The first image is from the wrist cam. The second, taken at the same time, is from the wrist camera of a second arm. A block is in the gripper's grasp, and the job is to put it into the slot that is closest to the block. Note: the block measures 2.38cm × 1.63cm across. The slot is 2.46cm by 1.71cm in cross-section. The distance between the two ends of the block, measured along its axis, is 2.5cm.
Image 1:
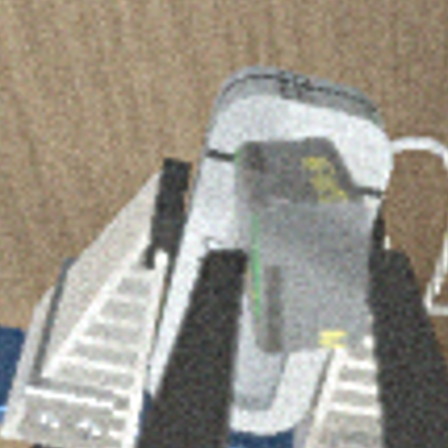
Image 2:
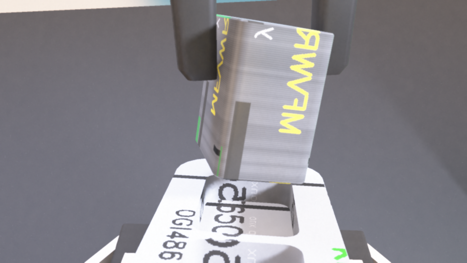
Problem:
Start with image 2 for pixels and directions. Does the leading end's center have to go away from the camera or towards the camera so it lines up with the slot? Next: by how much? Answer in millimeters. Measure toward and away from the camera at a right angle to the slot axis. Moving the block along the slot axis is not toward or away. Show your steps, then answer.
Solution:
Image 2: leading end at [245, 159], slot at [247, 201]
Image 1: leading end at [286, 206], slot at [280, 225]
Let g be the gap along the axis, d the offset away from image 2's camera, and s the offset to the right in image 2
s ≈ -0.8 mm
In image 2 it looks 7.8 mm out along the axis: 0.91 g + 0.41 d = 7.8
In image 1 it looks -3.1 mm out along the axis: 0.45 g - 0.85 d + 0.27 s = -3.1
Solving: g = 5.7 mm, d = 6.4 mm
So: towards, 6.4 mm
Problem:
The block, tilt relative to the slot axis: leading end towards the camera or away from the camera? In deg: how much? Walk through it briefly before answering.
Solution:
Leading end at [245, 159]
20 mm back along its center line: [263, 53]
If it were straight, that would be at [251, 52]
The difference has a component of 0.6 px away from the camera
At about 0.66 px/mm, that's 0.6 / 0.66 = 0.9 mm
Its rear end leans asin(0.9 / 20) = 3° that way, so its leading end points towards the camera
So: towards, 3°
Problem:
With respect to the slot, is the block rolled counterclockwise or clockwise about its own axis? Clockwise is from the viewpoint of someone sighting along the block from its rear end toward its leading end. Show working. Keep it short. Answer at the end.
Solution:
Across its leading end, its midline runs from [203, 156] to [285, 162]
Matched to the slot, that would run from [202, 152] to [288, 166]
So it's rolled about 16° counterclockwise
So: counterclockwise
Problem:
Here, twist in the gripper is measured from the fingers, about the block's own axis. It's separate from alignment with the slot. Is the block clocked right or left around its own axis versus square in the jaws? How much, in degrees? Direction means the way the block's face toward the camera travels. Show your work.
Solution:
Across its leading end, its midline runs from [203, 156] to [285, 162]
Square in the fingers, that would run from [203, 156] to [285, 162]
So it's rolled about 0°
So: 0°
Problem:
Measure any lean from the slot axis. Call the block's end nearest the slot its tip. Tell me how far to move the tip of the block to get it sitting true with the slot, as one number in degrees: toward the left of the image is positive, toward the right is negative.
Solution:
-6°
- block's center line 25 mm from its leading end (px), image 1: [312, 279]
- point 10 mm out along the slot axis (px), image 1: [281, 253]
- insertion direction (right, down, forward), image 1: [-0.05, -0.42, 0.91]
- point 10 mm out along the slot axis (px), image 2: [250, 148]
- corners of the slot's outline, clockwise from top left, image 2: [207, 173], [291, 179], [300, 238], [190, 230]
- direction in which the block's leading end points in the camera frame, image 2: [-0.15, 0.96, 0.24]
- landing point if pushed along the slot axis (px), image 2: [243, 187]
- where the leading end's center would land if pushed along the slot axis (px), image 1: [285, 192]
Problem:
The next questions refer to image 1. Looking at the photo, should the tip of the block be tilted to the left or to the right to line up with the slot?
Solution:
To the right.
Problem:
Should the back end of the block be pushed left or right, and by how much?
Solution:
Left, 7°
